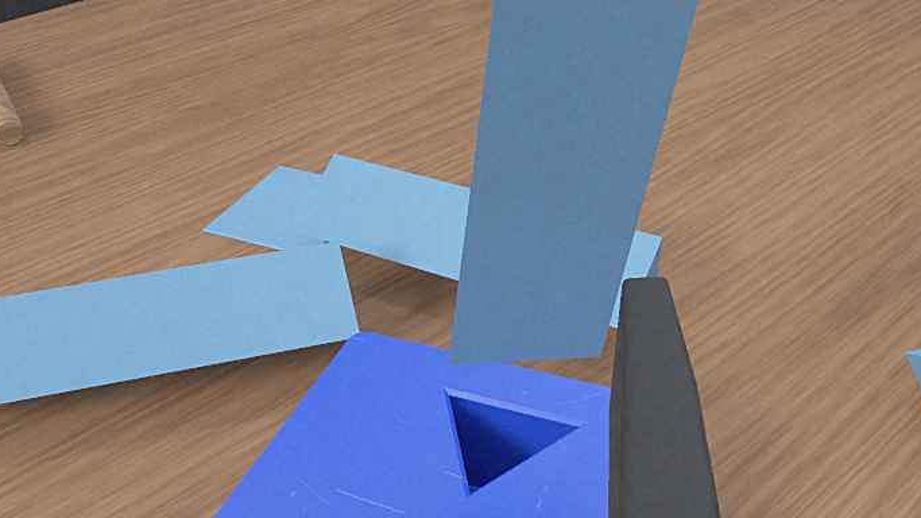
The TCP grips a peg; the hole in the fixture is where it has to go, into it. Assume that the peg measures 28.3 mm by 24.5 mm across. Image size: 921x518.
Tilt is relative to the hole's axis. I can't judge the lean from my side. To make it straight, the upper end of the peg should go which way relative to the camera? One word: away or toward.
away
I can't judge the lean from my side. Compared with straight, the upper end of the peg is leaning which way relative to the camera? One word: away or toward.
toward
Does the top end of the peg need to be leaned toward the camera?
No
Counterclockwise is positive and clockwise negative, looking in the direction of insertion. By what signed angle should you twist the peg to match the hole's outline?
+28°
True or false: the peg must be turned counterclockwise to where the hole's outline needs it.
True
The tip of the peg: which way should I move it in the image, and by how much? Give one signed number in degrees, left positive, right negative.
-7°
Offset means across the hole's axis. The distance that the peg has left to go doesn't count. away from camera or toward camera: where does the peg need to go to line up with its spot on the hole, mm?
away from camera, 1.8 mm
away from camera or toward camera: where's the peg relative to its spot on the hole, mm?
toward camera, 1.8 mm
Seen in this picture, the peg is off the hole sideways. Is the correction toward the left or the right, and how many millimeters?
Toward the left, 2.8 mm
